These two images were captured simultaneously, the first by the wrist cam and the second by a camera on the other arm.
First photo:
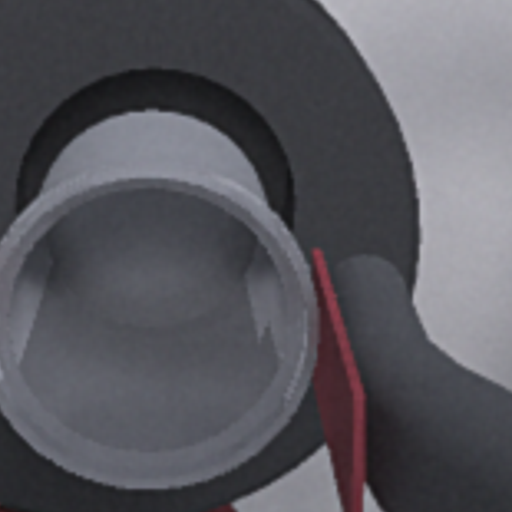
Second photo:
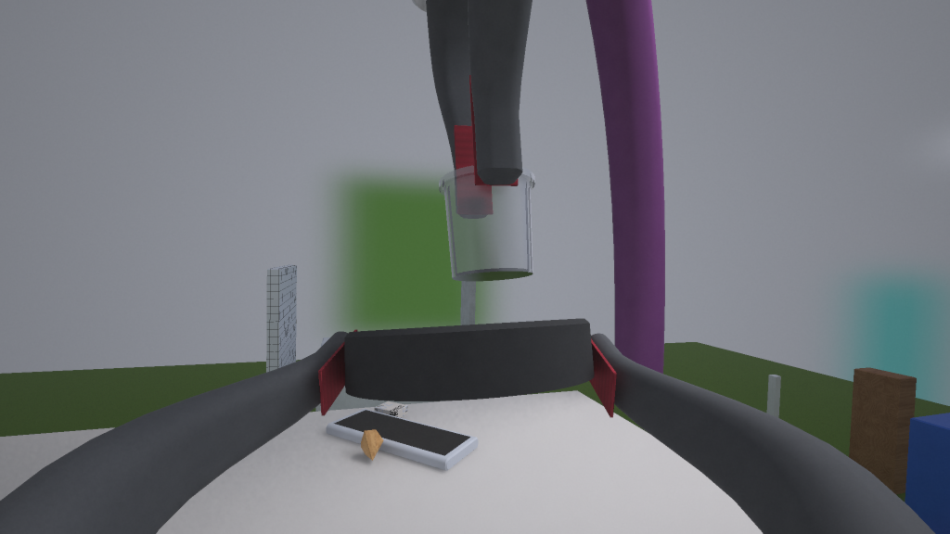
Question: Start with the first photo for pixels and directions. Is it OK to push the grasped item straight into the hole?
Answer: Yes. It's lined up and straight, so guide it straight in.
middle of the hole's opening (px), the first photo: (155, 204)
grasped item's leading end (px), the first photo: (152, 223)
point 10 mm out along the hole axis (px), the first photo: (154, 233)
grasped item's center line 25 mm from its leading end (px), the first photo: (149, 312)
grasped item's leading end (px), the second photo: (492, 276)
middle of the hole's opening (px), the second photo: (487, 323)
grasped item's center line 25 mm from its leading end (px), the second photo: (487, 195)
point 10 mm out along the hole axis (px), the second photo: (485, 289)
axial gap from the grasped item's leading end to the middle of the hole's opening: 13.9 mm
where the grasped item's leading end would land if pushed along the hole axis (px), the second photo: (495, 323)
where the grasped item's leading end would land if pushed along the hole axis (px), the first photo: (153, 184)

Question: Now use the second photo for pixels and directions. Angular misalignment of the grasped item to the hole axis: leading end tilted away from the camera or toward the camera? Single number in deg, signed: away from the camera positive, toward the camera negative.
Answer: 0.0
